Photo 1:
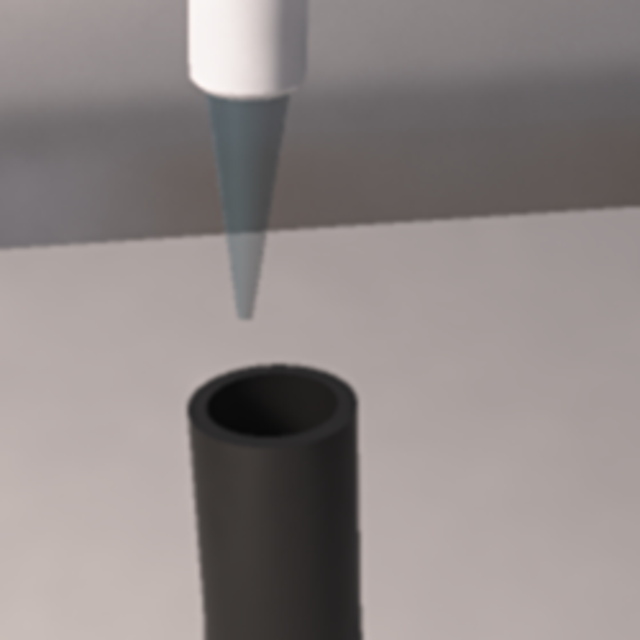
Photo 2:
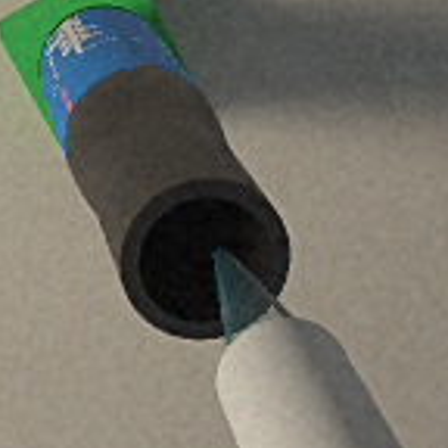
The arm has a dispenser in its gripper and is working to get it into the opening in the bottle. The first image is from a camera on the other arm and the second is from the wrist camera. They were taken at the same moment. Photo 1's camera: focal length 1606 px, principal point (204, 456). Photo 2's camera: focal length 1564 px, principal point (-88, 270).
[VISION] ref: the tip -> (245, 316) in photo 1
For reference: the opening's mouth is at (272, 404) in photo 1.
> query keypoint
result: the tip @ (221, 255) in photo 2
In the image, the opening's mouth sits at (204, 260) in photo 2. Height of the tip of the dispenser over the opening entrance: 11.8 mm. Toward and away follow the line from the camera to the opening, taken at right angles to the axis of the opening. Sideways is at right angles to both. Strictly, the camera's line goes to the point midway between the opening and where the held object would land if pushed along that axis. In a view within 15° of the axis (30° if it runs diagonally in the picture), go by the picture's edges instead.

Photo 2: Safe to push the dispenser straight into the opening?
Not yet. Swing the dispenser's tail end 4° towards the camera, pivoting on its tip. Shift the dispenser 4.1 mm away from the camera. Then push it straight in.
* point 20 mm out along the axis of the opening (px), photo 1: (265, 271)
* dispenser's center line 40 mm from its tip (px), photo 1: (248, 27)
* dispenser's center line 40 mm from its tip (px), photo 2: (294, 401)
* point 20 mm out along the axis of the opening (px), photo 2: (232, 311)
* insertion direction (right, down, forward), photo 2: [0.01, -0.33, 0.95]
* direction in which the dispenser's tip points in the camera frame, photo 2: [-0.01, -0.40, 0.92]
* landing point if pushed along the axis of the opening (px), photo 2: (206, 228)
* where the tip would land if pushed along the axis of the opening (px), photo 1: (249, 392)
